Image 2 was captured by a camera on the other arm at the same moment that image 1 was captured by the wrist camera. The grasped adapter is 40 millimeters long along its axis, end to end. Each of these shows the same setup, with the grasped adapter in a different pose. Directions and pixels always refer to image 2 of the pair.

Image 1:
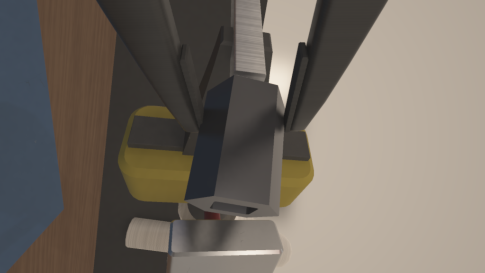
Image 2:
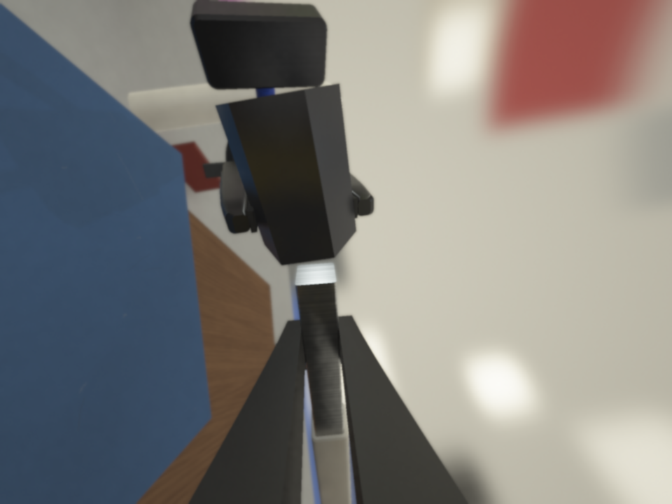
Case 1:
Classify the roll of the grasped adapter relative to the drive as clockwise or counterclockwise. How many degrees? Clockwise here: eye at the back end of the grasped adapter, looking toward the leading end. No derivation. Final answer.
Clockwise, 2.6°

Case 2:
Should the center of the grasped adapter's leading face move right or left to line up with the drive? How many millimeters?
Right, 0.7 mm

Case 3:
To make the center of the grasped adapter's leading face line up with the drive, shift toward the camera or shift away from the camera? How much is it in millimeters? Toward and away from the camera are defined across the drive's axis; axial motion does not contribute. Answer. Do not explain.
Toward, 3.0 mm

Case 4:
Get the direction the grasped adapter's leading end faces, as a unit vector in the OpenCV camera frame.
[0.15, 0.83, 0.53]

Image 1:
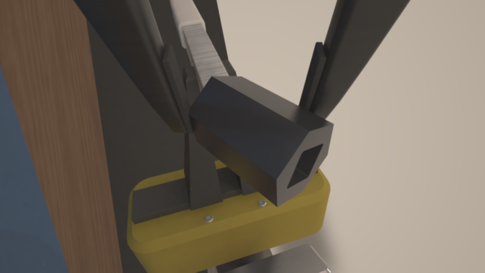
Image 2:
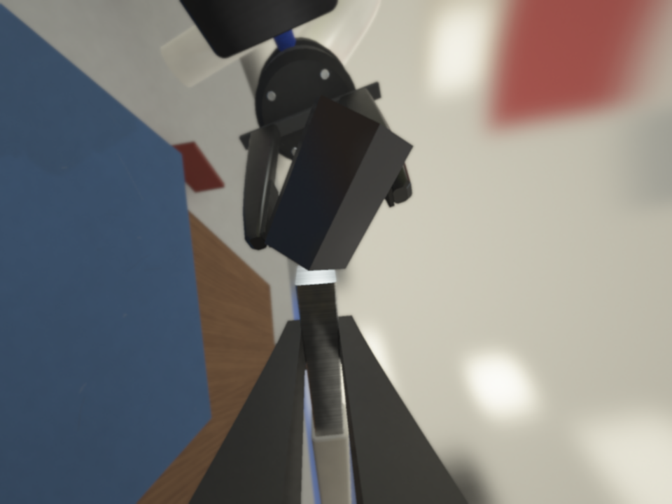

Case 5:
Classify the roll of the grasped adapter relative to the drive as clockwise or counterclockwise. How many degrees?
Clockwise, 24.7°

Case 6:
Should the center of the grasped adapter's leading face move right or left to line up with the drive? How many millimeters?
Right, 2.3 mm

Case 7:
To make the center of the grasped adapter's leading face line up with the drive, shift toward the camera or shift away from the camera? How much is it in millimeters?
Toward, 3.3 mm

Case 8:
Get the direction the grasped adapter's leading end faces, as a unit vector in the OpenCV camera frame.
[-0.42, 0.83, 0.38]

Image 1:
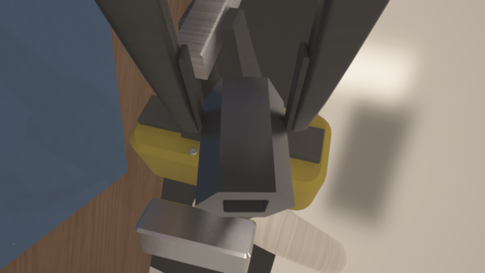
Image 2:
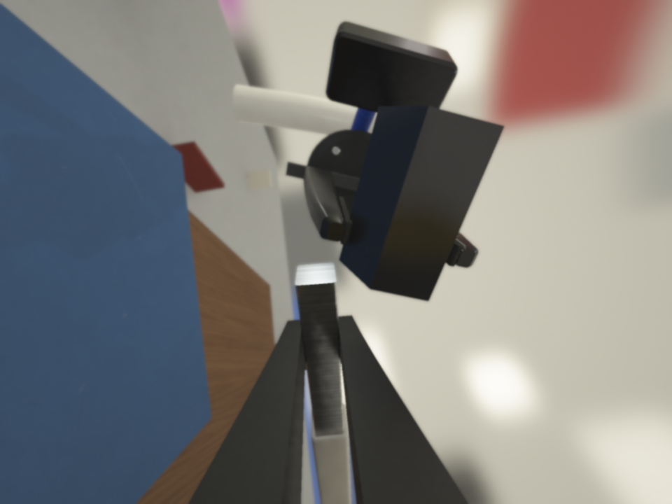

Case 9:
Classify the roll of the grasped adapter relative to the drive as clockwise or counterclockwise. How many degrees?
Clockwise, 4.7°

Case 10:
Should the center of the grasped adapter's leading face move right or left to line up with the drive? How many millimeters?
Left, 22.3 mm

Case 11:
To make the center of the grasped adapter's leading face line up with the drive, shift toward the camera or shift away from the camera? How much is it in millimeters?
Away, 6.8 mm

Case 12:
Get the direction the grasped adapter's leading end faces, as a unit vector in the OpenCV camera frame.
[-0.22, 0.91, 0.36]
